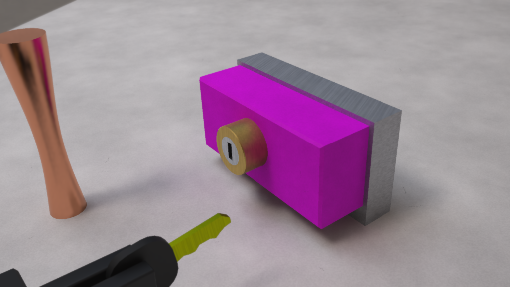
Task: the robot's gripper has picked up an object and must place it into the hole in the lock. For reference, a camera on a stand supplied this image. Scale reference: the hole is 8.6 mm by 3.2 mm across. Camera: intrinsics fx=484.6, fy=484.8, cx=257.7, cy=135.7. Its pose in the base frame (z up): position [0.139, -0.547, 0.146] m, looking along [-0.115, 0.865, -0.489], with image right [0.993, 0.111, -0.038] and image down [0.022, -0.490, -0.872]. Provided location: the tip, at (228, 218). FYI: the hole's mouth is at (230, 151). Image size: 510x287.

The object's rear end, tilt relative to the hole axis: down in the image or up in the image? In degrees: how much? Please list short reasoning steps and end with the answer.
Tip at (228, 218)
30 mm back along its center line: (156, 263)
If it were straight, that would be at (154, 254)
The difference has a component of 9.9 px down in the image
At about 3.0 px/mm, that's 9.9 / 3.0 = 3.3 mm
Its rear end leans asin(3.3 / 30) = 6° that way, so its tip points up in the image
So: down, 6°
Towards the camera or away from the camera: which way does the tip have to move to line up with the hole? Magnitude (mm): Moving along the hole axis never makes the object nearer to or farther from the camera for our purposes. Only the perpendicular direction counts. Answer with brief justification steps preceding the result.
Tip at (228, 218), hole at (230, 151)
Gap along the axis ≈ 27.5 mm
Pushed straight in, it lands at (286, 189)
Its miss has a component of 36.3 px towards the camera
Scale that way ≈ 1.14 px/mm
Offset = 36.3 / 1.14 = 31.8 mm
So: away, 31.8 mm
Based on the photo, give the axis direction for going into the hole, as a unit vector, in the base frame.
[0.73, 0.68, 0.00]
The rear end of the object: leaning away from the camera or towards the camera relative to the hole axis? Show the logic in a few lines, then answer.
If it were straight, the object would be seen about 67° from end-on
It's seen about 72° from end-on
Its rear end leans 72 - 67 = 5° away from the camera, so its tip points towards the camera
So: away
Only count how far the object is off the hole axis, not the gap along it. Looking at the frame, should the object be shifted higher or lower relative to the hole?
Higher
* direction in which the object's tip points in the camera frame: [0.79, -0.44, 0.44]
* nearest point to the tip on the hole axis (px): (176, 172)
